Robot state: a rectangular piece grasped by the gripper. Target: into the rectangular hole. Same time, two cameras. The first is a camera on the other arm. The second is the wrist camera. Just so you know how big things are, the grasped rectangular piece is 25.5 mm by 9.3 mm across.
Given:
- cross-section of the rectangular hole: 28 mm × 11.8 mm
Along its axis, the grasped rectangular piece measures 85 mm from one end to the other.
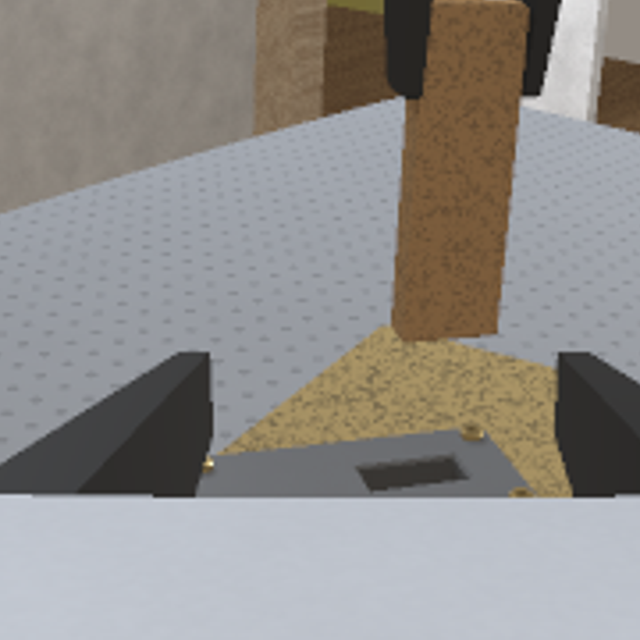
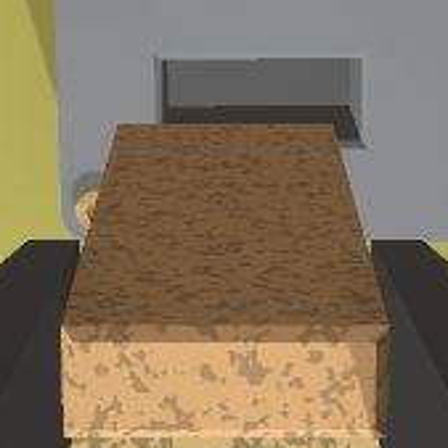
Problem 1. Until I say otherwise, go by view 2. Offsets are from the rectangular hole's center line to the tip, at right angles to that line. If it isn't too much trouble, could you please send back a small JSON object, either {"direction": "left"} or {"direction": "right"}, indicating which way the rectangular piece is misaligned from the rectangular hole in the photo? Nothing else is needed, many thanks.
{"direction": "left"}

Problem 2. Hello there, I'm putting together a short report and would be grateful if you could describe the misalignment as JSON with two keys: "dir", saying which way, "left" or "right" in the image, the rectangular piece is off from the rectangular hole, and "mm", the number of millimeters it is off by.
{"dir": "left", "mm": 5}
